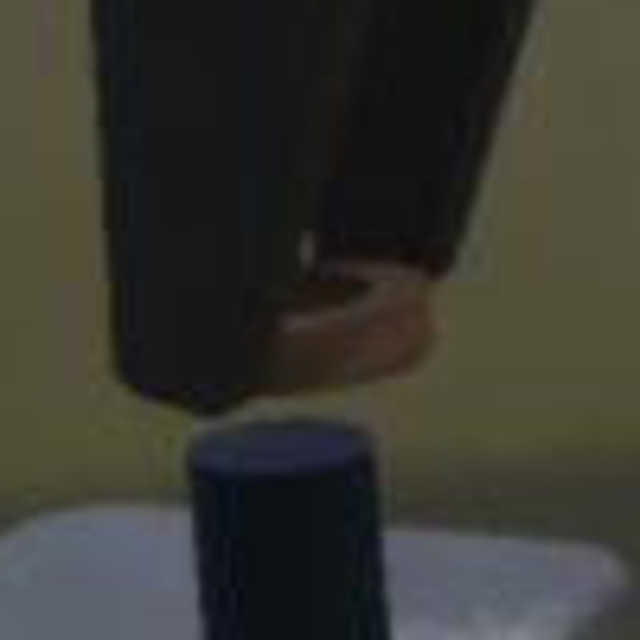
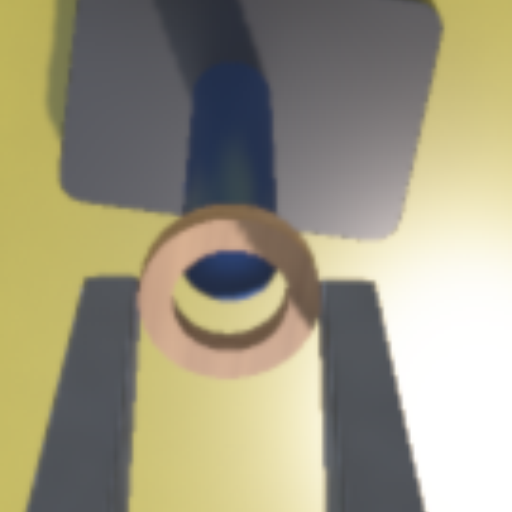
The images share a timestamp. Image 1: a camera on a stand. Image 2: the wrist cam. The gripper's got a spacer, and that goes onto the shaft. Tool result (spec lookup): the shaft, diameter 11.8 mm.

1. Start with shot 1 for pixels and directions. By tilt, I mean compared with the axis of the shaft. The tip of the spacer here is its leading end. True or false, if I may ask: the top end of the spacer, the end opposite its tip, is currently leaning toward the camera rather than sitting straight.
False
